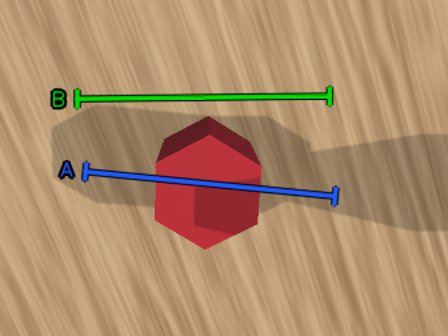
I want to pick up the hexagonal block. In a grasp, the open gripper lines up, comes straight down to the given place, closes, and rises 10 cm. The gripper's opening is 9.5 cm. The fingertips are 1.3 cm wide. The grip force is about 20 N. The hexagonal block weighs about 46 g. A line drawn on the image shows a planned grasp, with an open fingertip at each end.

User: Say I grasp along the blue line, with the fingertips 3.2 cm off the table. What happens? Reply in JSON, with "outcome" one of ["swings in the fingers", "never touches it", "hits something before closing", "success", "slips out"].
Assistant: {"outcome": "success"}
